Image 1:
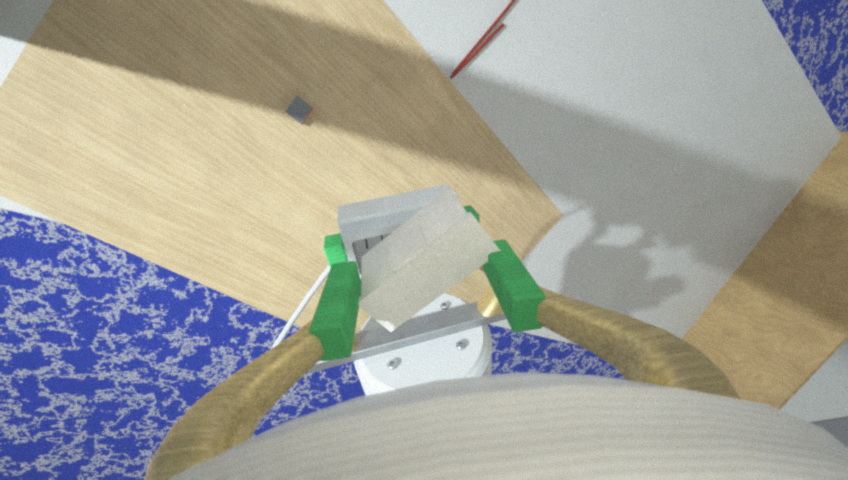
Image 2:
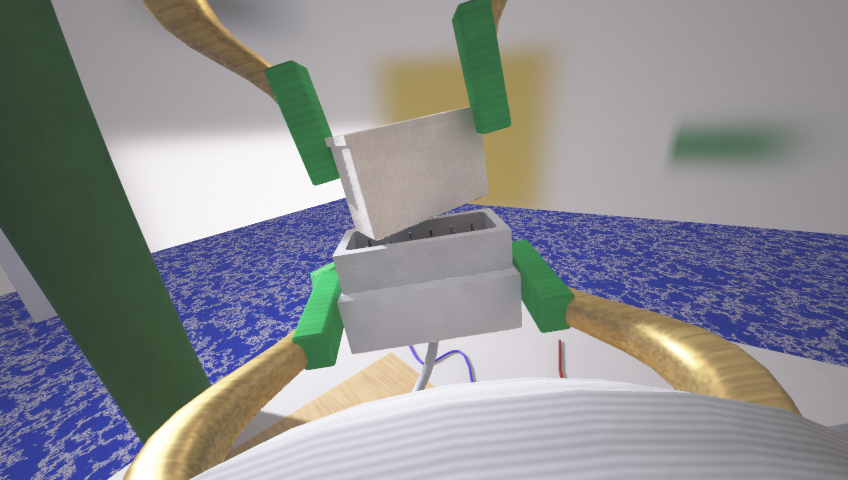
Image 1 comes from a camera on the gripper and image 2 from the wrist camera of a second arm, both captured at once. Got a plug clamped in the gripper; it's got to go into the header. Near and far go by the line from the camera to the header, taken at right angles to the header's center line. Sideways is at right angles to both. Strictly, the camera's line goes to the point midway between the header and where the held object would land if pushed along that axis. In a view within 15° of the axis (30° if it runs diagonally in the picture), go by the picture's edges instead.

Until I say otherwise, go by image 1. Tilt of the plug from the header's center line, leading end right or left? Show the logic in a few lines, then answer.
Leading end at (415, 237)
20 mm back along its center line: (425, 268)
If it were straight, that would be at (428, 266)
The difference has a component of 4.1 px left
At about 3.41 px/mm, that's 4.1 / 3.41 = 1.2 mm
Its tail end leans asin(1.2 / 20) = 3° that way, so its leading end points right
Answer: right
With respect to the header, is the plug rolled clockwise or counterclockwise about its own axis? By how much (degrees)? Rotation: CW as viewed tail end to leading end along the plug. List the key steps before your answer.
Across its leading end, its midline runs from (373, 270) to (459, 202)
Matched to the header, that would run from (360, 248) to (469, 227)
So it's rolled about 30° counterclockwise
Answer: counterclockwise, 30 degrees
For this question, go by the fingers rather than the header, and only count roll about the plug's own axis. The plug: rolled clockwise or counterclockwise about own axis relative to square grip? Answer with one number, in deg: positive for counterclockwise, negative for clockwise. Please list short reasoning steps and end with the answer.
Across its leading end, its midline runs from (373, 270) to (459, 202)
Square in the fingers, that would run from (360, 247) to (469, 227)
So it's rolled about 31° counterclockwise
Answer: 31
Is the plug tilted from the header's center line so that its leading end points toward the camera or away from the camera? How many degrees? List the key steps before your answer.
Leading end at (415, 237)
20 mm back along its center line: (425, 268)
If it were straight, that would be at (428, 266)
The difference has a component of 0.6 px away from the camera
At about 2.85 px/mm, that's 0.6 / 2.85 = 0.2 mm
Its tail end leans asin(0.2 / 20) = 1° that way, so its leading end points toward the camera
Answer: toward, 1 degree
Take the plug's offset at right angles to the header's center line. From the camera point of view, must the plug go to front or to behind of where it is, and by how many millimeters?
To behind, 4.7 mm
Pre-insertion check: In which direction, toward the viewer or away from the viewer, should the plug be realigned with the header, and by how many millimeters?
Away from the viewer, 4.7 mm
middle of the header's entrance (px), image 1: (409, 247)
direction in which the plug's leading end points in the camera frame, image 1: [-0.17, -0.46, 0.87]
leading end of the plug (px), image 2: (425, 211)
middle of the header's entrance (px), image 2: (419, 229)
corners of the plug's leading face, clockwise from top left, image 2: (354, 230), (459, 189), (491, 193), (376, 241)
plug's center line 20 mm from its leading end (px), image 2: (410, 140)
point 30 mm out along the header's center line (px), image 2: (401, 113)
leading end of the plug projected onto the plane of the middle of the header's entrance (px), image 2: (426, 222)
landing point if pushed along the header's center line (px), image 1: (413, 233)
